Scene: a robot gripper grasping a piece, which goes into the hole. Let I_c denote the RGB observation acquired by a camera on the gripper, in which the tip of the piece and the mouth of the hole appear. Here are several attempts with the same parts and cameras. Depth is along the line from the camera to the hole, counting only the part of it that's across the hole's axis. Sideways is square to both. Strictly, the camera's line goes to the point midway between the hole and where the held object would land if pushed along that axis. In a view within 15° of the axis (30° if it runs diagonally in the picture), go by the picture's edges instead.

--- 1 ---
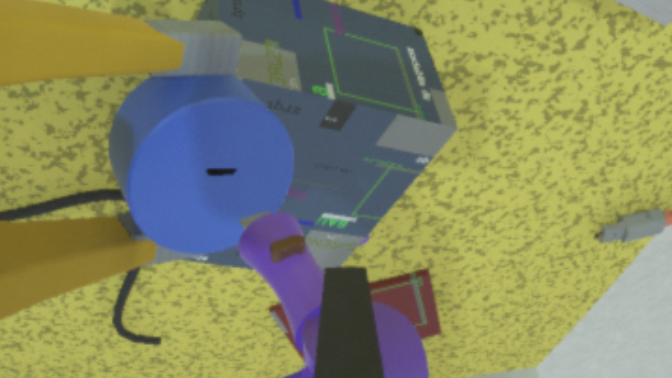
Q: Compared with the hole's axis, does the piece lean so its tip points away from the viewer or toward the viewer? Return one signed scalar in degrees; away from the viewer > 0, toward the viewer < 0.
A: -2
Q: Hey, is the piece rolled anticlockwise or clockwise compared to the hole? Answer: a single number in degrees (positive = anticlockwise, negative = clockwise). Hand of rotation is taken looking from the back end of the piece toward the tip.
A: 17
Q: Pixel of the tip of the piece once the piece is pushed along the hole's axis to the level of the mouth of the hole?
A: (221, 171)

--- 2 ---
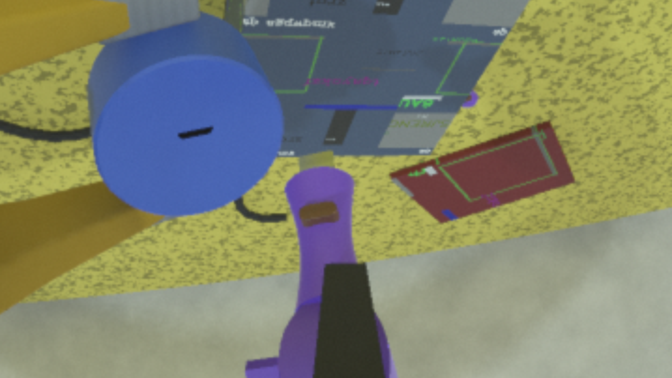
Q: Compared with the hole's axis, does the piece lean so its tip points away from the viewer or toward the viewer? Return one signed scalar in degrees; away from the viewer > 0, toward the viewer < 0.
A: -7
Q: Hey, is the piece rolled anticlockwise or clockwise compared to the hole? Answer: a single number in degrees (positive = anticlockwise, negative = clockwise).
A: 13
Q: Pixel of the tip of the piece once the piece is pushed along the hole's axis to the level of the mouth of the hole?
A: (293, 115)
